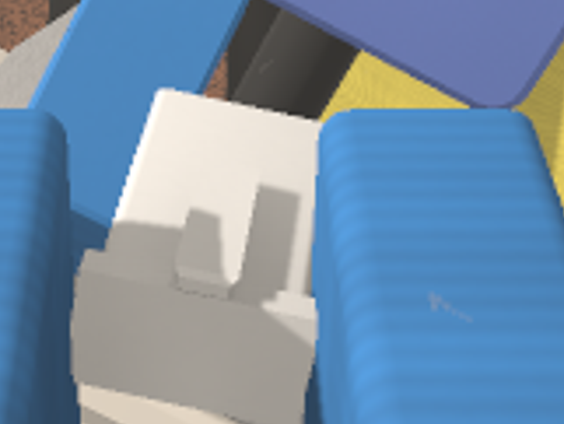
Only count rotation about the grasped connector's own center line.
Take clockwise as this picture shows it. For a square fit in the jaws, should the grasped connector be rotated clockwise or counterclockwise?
Counterclockwise
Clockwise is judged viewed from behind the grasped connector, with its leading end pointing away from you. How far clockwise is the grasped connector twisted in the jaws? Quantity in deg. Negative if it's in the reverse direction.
9.8
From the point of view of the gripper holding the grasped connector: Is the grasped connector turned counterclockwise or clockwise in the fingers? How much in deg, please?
9.8° clockwise
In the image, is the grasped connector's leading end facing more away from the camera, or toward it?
Away
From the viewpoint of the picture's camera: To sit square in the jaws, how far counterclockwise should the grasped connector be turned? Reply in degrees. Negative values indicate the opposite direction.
9.8
